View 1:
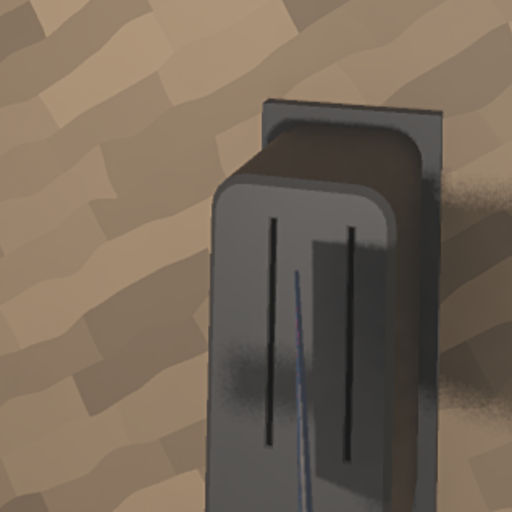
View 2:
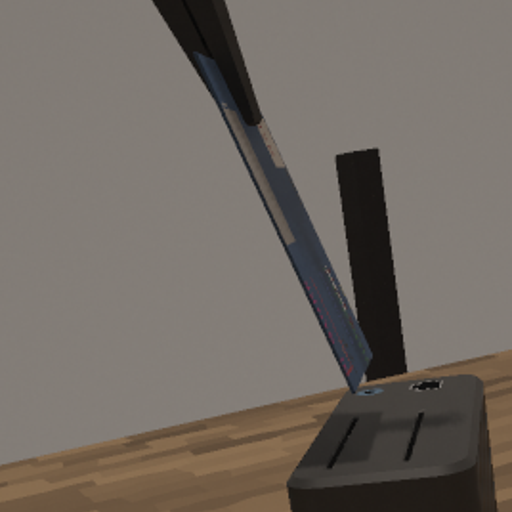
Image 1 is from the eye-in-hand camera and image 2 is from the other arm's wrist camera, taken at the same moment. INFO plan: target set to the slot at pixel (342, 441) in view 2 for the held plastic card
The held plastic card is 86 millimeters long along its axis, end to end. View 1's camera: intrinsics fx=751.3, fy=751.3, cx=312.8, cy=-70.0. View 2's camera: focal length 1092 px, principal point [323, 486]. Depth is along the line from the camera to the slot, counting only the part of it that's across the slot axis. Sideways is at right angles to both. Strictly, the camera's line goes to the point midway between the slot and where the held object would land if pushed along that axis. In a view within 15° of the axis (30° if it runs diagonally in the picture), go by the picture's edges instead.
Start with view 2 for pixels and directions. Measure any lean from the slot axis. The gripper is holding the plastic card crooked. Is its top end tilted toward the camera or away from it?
away
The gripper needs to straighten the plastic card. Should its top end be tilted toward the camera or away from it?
toward
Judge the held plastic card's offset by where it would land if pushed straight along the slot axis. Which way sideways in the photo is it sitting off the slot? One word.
right
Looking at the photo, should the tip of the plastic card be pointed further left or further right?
It should be pointed further left.
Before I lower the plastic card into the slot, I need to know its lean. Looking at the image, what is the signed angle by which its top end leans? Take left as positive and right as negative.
17°
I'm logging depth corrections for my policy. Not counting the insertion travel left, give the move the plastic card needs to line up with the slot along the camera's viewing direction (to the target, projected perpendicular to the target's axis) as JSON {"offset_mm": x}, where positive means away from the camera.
{"offset_mm": -2.5}
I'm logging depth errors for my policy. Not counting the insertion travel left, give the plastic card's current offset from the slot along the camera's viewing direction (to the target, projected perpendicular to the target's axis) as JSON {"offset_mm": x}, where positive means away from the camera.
{"offset_mm": 2.5}
